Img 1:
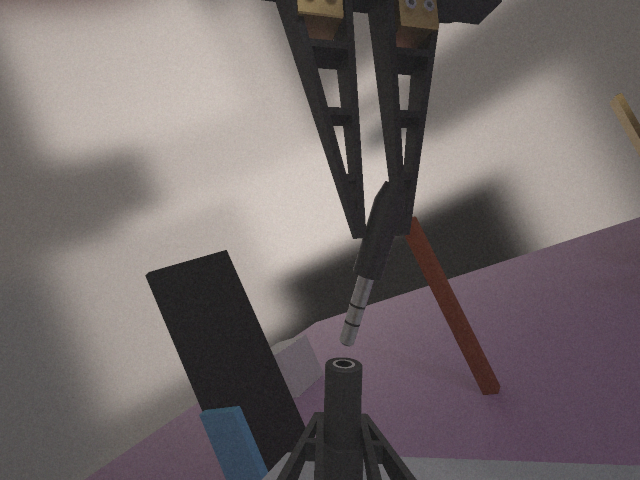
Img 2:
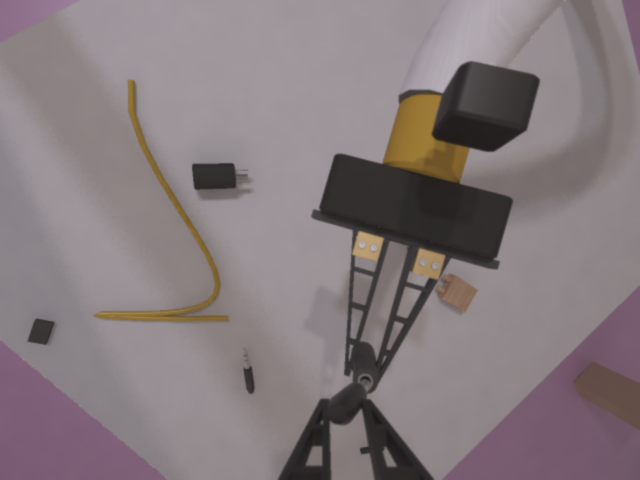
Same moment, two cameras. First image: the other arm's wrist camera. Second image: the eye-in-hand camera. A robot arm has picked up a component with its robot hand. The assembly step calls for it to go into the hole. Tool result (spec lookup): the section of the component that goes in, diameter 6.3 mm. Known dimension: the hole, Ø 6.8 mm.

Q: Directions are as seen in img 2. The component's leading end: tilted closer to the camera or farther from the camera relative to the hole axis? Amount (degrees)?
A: Farther, 12 degrees
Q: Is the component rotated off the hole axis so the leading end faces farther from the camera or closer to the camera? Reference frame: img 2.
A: Farther
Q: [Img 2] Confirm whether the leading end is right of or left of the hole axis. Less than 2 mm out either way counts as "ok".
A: ok
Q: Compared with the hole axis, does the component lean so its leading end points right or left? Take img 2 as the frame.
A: Right
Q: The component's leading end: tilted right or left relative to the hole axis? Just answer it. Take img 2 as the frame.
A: Right
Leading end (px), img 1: [345, 343]
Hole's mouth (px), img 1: [343, 363]
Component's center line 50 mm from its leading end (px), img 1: [381, 226]
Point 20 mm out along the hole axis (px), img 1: [345, 315]
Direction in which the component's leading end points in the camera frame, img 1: [-0.27, 0.95, 0.15]
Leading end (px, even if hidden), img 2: [365, 384]
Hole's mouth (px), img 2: [365, 381]
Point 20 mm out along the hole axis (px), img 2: [366, 395]
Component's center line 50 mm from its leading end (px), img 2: [346, 404]
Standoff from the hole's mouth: 8.9 mm
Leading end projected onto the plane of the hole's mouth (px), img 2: [365, 379]
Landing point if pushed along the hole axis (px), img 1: [345, 365]
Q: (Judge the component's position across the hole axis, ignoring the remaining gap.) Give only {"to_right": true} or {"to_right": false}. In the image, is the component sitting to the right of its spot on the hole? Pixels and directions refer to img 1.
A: {"to_right": true}
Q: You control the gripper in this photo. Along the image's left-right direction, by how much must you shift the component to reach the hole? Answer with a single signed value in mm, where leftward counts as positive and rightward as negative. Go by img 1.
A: +0.6 mm
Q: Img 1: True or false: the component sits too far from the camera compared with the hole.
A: False
